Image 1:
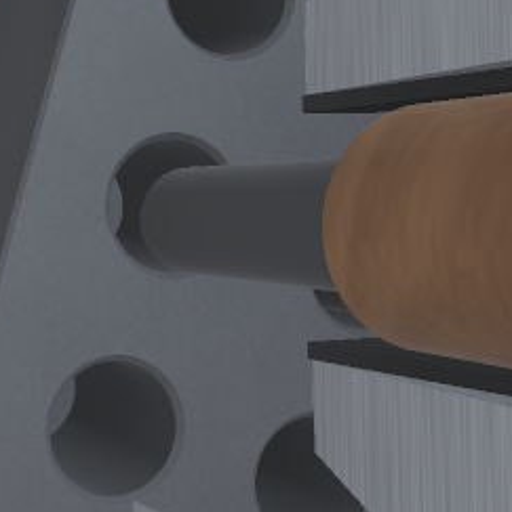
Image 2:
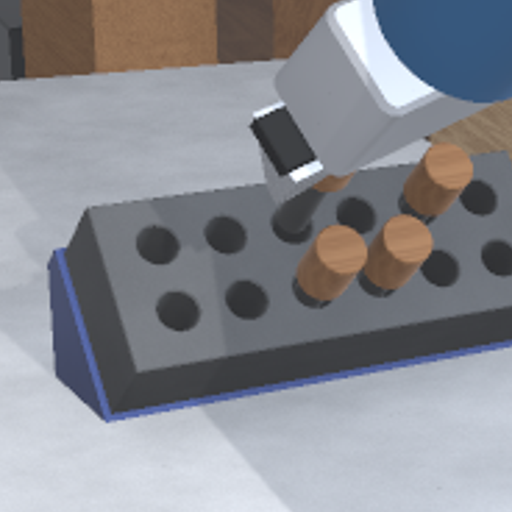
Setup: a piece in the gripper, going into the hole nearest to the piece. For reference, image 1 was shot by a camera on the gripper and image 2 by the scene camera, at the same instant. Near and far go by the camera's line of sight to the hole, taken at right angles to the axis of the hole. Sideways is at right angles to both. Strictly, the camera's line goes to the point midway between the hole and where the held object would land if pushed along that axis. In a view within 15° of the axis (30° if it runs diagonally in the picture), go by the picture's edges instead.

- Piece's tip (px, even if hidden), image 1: [183, 220]
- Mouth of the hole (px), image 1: [174, 205]
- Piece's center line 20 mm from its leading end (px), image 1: [302, 223]
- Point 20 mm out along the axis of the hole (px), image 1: [287, 205]
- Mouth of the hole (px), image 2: [291, 224]
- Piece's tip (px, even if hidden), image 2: [290, 220]
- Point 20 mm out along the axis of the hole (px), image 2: [311, 195]
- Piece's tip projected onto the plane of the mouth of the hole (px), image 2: [287, 224]
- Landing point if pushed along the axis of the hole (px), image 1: [169, 219]
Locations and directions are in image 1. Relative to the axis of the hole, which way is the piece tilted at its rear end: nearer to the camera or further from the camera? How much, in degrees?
0°
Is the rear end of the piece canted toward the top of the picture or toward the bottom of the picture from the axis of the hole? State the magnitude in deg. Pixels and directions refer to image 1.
0°
